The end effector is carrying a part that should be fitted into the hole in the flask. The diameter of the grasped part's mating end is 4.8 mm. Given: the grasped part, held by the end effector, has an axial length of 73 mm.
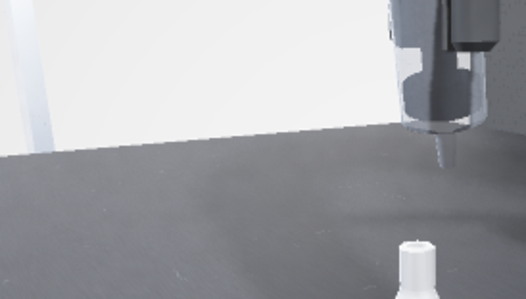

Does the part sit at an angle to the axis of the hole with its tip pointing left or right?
right

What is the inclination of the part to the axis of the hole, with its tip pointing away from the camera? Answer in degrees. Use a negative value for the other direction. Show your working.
If it were straight, the part would be seen about 80° from end-on
It's seen about 64° from end-on
Its tail end leans 80 - 64 = 16° closer to the camera, so its tip points farther from the camera
So: 16
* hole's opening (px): (416, 245)
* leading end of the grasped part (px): (447, 165)
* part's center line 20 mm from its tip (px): (441, 83)
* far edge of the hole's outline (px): (417, 242)
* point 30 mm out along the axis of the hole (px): (415, 118)
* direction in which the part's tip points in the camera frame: [0.09, 0.83, 0.55]
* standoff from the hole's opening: 18.9 mm
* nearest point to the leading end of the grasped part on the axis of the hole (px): (416, 167)
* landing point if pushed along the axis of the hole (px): (447, 242)
